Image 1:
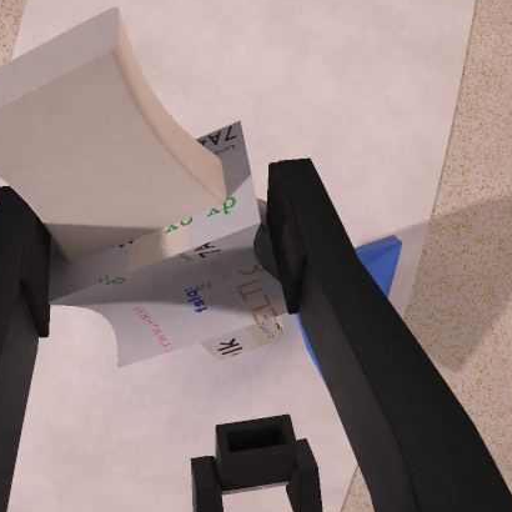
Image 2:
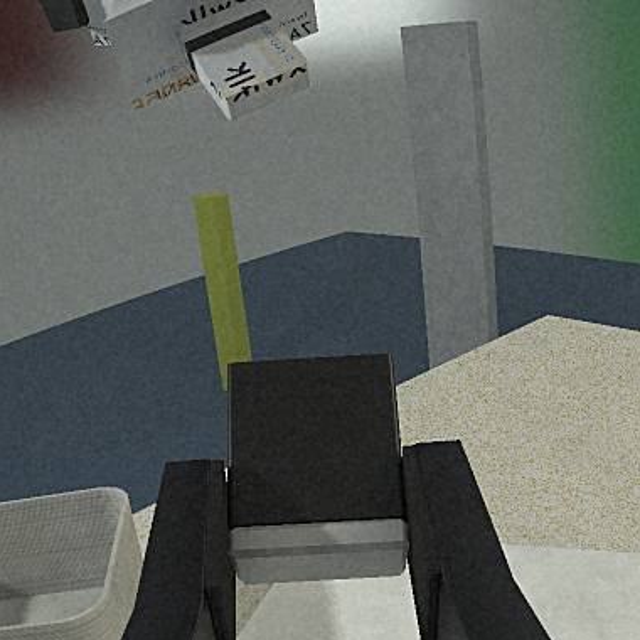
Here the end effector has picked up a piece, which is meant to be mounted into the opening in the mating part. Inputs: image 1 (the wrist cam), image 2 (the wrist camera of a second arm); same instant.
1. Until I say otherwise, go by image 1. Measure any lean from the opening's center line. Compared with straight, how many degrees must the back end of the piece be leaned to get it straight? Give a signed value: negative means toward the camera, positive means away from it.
+8°
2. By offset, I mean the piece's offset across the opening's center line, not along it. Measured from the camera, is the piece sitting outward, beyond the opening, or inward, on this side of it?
Inward
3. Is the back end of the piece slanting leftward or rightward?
It slants leftward.
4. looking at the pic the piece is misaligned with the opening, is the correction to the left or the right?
to the right
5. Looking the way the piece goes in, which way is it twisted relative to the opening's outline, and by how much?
Clockwise, 4°
